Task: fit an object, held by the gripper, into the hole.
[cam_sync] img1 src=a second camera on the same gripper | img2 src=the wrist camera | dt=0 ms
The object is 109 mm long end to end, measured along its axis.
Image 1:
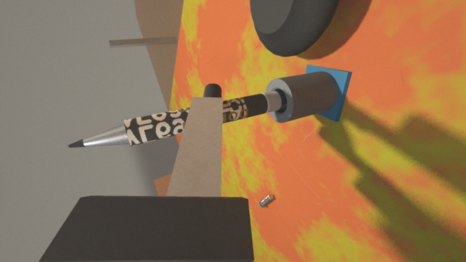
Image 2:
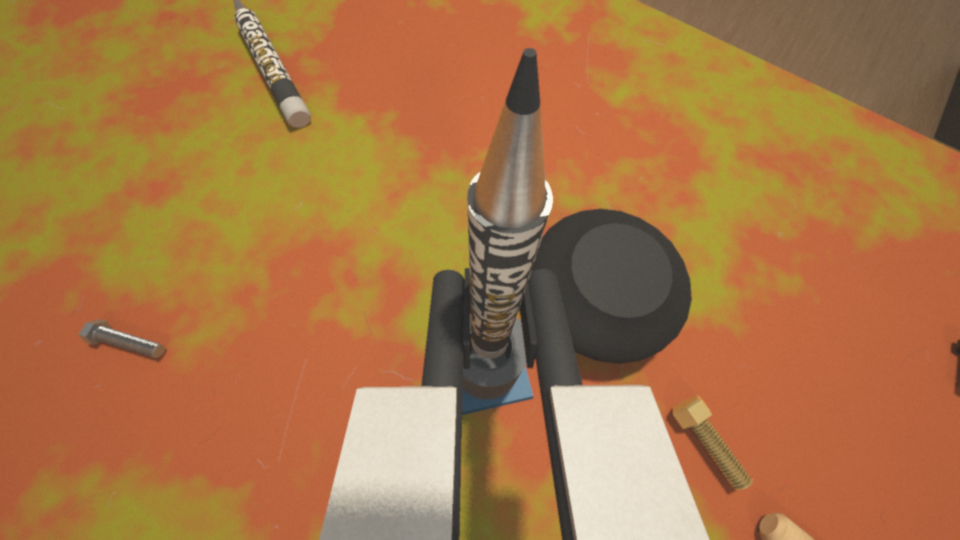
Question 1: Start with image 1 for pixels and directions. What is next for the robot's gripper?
It's lined up and straight, so guide it straight in.
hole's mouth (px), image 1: (277, 101)
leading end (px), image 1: (276, 100)
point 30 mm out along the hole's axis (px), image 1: (235, 110)
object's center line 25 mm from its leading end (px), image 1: (241, 108)
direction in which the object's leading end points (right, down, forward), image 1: [0.90, -0.24, 0.36]
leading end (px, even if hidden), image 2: (489, 341)
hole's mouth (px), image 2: (489, 344)
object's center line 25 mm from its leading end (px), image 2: (492, 319)
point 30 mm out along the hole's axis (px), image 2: (493, 318)
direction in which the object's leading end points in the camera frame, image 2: [0.00, 0.41, 0.91]
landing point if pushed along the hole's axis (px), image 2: (489, 341)
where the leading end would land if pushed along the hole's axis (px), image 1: (276, 100)
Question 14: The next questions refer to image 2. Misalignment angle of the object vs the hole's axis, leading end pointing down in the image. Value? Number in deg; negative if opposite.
0
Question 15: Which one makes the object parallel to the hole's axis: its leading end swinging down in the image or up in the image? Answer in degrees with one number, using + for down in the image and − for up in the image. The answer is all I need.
0
